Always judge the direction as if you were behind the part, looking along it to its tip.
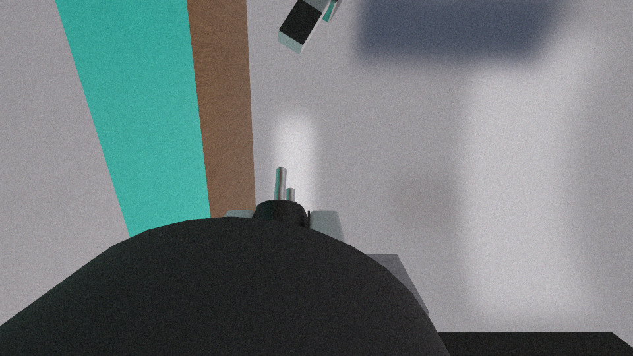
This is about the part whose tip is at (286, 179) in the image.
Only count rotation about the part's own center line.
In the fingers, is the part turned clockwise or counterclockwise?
counterclockwise

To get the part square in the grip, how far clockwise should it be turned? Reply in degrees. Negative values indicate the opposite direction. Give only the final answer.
8
